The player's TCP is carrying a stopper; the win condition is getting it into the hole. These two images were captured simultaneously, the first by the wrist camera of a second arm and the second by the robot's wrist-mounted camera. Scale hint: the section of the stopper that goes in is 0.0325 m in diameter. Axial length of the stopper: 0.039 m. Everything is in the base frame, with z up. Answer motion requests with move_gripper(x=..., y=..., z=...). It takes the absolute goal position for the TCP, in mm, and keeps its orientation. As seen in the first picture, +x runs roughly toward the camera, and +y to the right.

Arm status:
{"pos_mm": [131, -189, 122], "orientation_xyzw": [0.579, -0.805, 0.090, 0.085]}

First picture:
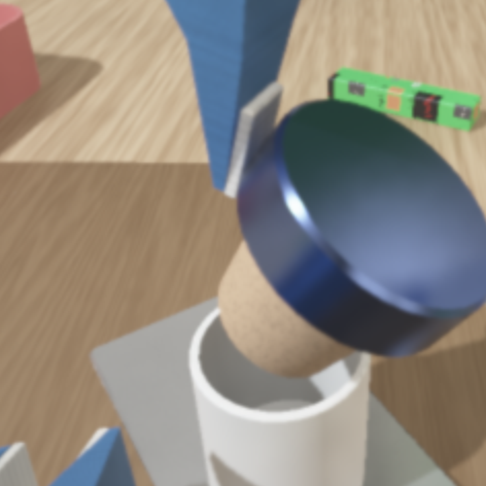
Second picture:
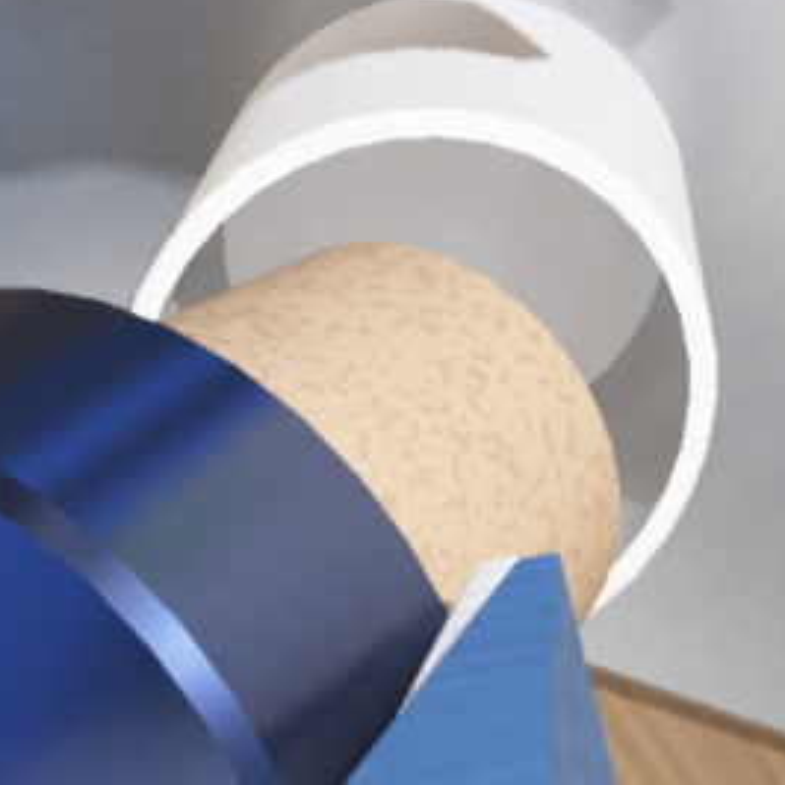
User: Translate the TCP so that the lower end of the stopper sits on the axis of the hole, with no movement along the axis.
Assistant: move_gripper(x=132, y=-189, z=122)
